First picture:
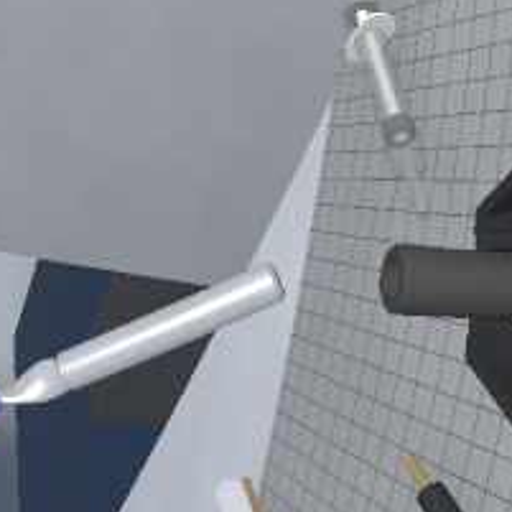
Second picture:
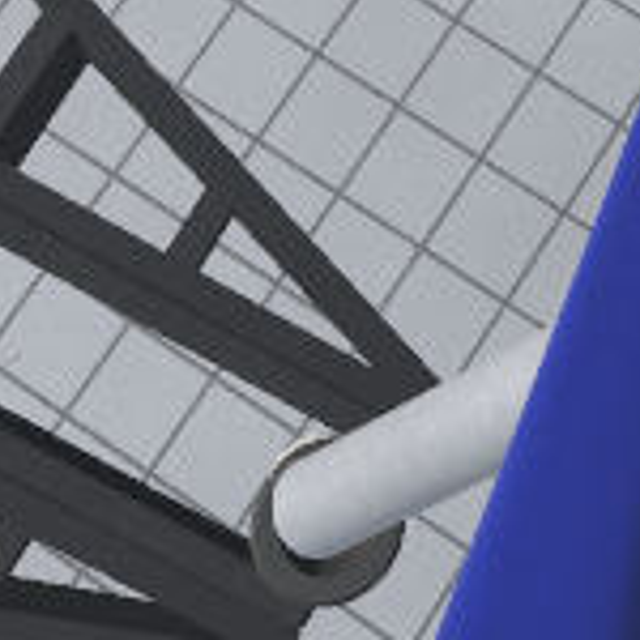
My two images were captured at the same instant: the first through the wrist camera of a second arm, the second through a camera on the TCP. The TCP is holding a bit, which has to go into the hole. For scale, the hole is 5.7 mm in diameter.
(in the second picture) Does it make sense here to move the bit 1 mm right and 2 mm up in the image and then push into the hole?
No. That move goes the wrong way. Swing the bit's rear end 29 degrees left and 17 degrees down in the image, pivoting on its leading end. Shift the bit 1 mm right and 2 mm down in the image. Then push it straight in.
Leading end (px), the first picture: (278, 279)
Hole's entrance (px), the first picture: (391, 279)
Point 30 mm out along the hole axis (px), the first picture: (161, 261)
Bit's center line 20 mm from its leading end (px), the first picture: (134, 343)
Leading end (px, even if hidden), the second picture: (310, 510)
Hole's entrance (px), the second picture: (328, 526)
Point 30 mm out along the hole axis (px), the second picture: (330, 565)
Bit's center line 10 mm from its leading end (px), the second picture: (412, 457)
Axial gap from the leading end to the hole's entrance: 16 mm
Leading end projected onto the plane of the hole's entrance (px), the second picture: (311, 495)
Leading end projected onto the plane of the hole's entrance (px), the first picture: (396, 287)
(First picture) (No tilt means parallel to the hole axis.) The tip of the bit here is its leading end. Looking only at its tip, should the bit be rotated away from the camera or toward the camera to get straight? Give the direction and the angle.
Away from the camera, 20°
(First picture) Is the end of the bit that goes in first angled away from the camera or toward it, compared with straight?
toward
